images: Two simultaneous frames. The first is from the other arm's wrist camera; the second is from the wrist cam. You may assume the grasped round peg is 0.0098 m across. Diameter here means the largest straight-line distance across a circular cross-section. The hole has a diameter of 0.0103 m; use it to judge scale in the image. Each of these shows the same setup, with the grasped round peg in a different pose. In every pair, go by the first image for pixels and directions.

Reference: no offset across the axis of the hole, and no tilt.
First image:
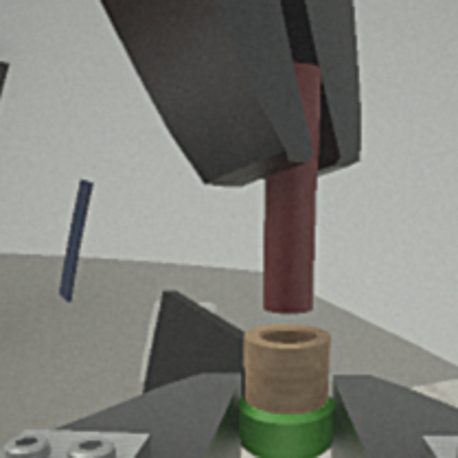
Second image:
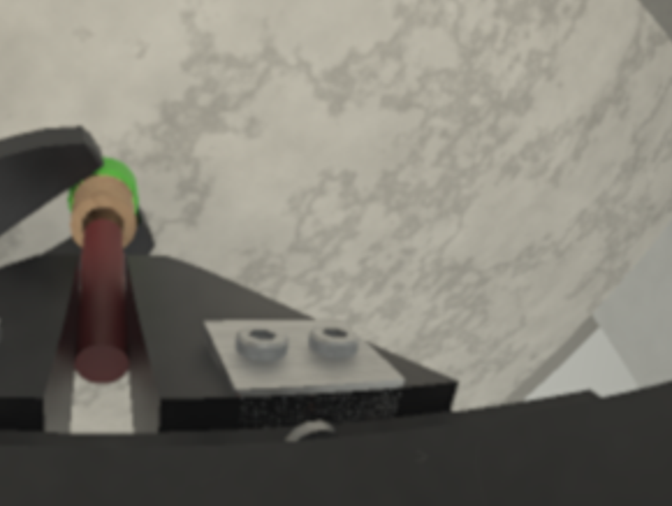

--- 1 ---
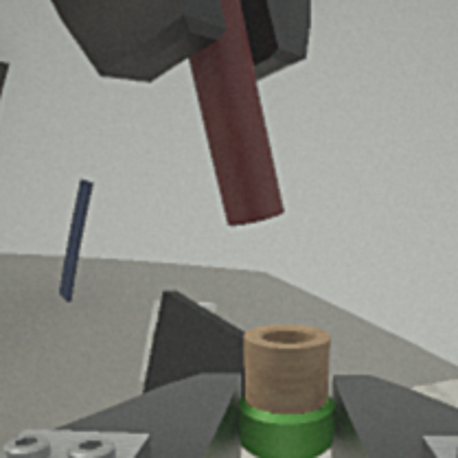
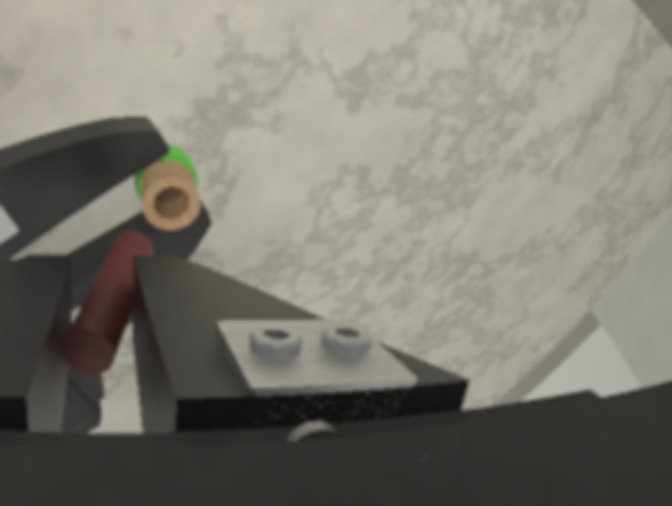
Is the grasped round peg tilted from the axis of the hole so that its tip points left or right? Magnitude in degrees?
Right, 13°
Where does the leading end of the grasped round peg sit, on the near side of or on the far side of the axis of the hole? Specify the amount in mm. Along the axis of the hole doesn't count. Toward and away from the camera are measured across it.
Near side, 10.4 mm
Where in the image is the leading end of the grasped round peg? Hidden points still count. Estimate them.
x=255, y=217

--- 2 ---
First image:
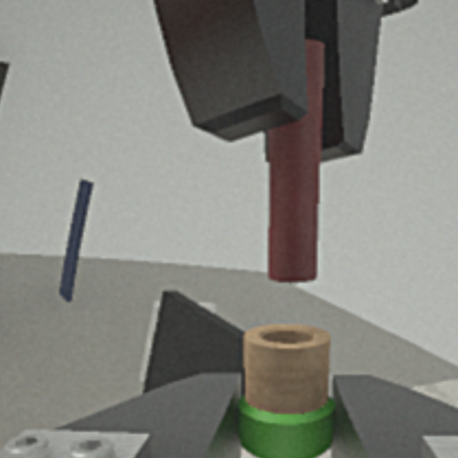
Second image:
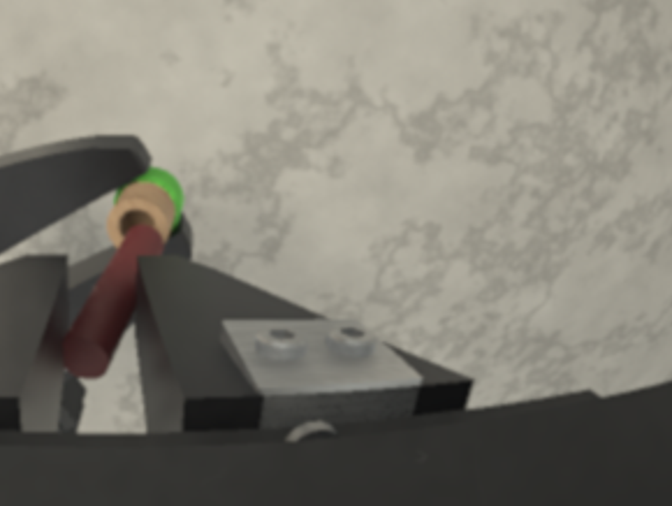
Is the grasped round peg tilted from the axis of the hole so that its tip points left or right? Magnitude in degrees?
0°
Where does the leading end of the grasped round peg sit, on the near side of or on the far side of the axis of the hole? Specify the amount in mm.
Far side, 4.2 mm
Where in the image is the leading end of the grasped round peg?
x=292, y=277

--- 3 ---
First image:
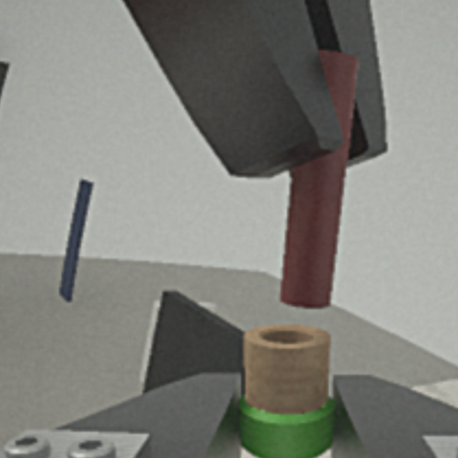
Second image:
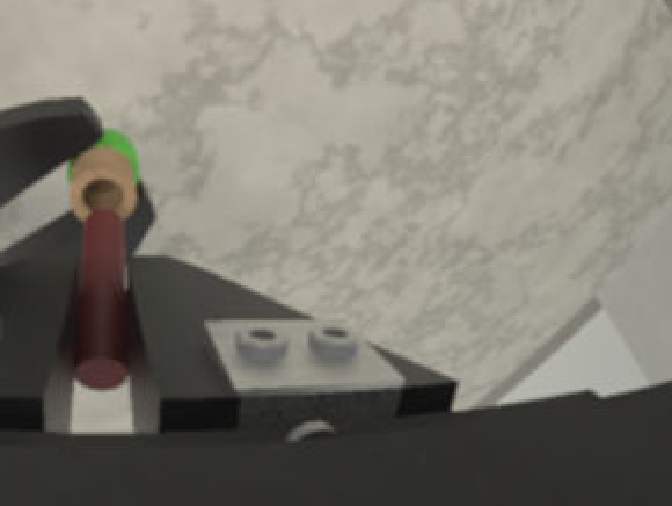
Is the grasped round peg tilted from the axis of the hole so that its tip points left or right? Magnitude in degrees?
Left, 4°
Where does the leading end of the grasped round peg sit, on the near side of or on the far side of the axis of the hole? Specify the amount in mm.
Near side, 1.6 mm
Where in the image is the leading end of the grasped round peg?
x=305, y=301

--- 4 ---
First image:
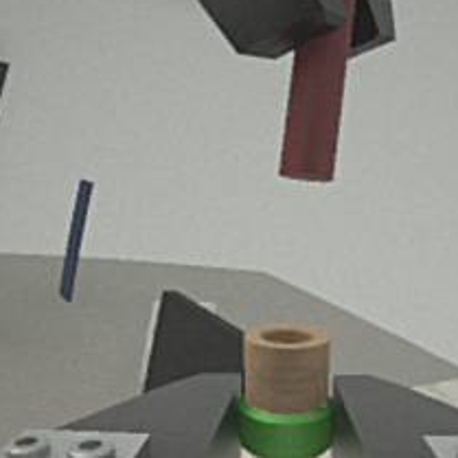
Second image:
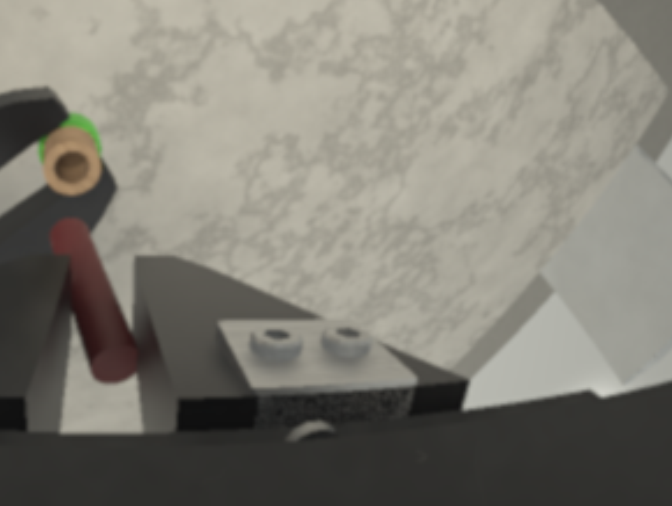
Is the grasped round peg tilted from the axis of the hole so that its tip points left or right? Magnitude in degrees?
Left, 5°
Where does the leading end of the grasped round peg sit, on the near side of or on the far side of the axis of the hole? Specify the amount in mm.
Near side, 4.3 mm
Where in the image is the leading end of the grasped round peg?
x=305, y=177

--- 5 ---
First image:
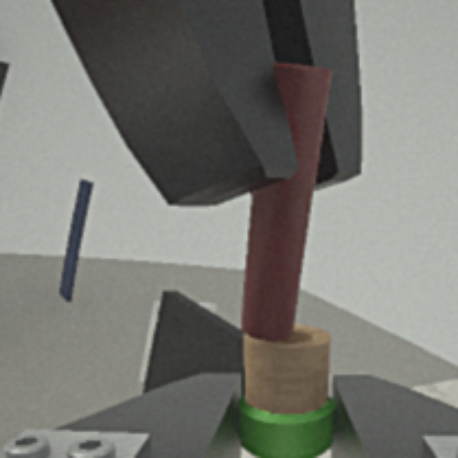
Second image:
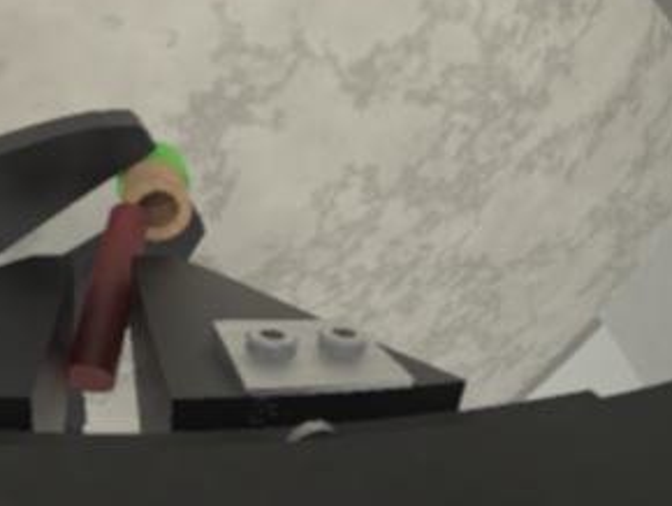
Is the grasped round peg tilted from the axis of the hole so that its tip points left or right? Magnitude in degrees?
Left, 5°
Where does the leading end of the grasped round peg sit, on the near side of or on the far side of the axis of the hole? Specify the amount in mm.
Near side, 6.2 mm
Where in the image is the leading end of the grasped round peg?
x=267, y=326
